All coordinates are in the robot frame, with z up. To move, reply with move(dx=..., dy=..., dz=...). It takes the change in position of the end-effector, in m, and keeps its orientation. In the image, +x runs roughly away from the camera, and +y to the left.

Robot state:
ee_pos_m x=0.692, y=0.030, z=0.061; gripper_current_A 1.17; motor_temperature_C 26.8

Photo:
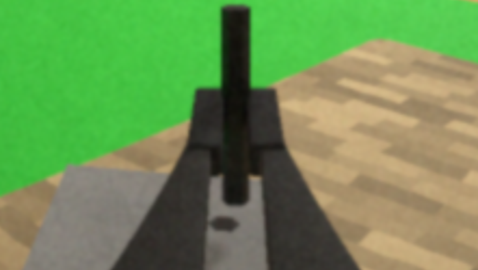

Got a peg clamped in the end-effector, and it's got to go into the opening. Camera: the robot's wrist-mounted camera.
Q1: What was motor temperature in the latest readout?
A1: 26.8 C
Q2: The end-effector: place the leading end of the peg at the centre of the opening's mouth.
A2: move(dx=0.001, dy=0.003, dz=-0.007)
